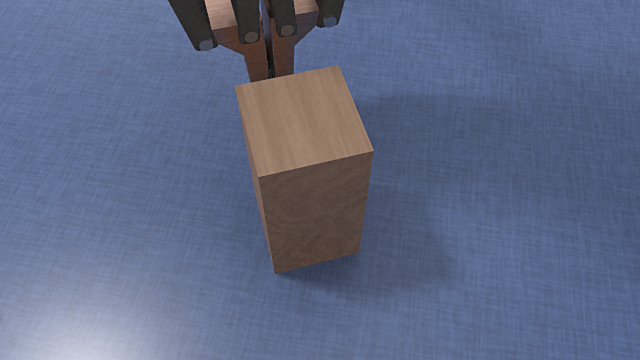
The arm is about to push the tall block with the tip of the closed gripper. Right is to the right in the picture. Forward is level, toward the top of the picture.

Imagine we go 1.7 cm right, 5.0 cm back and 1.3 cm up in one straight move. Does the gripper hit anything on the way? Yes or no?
Yes
